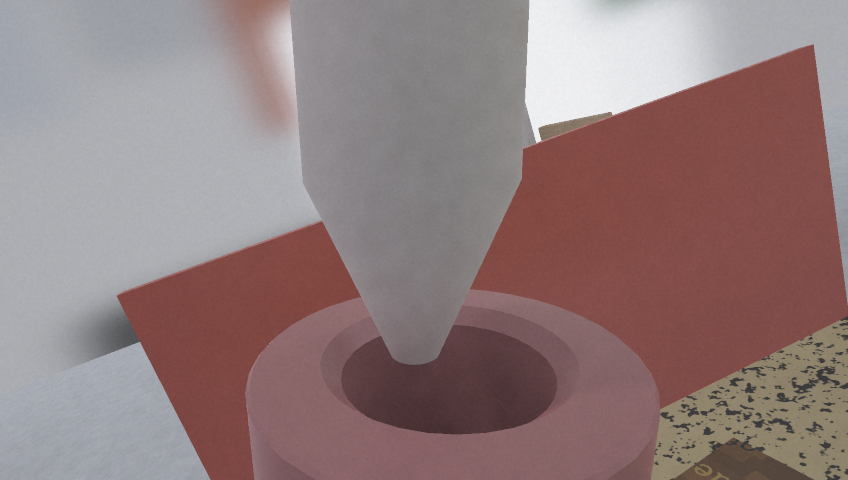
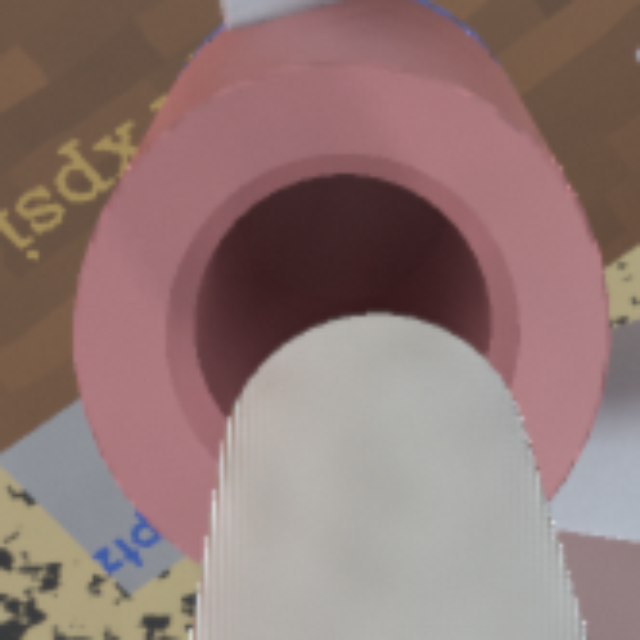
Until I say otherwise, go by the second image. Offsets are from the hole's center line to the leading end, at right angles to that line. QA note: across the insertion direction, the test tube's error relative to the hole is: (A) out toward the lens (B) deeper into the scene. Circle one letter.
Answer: B

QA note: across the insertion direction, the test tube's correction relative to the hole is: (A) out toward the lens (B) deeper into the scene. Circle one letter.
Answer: A

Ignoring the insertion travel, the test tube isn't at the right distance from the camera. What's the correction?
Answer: Bring it closer to the camera.

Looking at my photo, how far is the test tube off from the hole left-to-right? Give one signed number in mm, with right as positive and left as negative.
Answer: +2 mm
